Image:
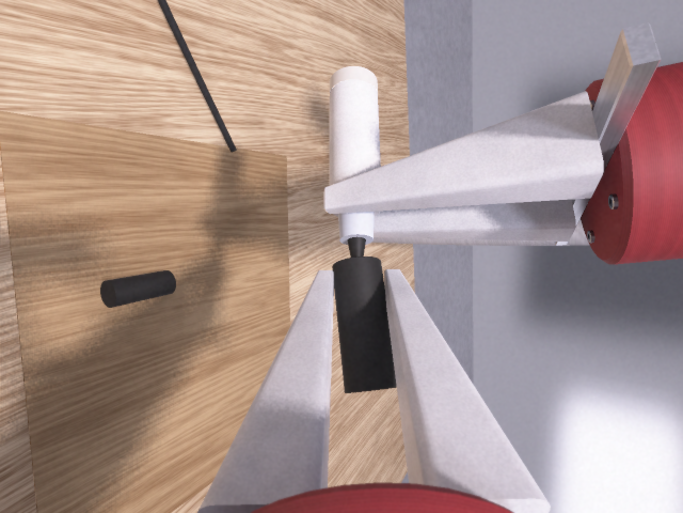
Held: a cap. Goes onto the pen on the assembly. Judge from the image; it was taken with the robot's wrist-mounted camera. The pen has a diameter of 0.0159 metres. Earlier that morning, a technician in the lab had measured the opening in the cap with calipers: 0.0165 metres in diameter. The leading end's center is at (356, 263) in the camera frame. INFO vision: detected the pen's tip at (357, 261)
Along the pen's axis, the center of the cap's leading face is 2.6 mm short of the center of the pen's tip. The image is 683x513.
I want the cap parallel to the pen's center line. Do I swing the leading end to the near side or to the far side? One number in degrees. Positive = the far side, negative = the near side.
0.3
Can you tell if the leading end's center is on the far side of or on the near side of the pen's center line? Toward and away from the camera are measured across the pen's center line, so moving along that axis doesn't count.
near side
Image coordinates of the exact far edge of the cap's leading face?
(356, 270)
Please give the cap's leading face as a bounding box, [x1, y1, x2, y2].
[332, 256, 380, 270]
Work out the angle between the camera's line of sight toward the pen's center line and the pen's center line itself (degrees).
73.2°
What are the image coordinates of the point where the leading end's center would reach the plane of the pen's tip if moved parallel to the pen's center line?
(356, 257)
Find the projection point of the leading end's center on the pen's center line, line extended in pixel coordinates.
(357, 267)
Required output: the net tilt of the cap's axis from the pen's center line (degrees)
5.3°
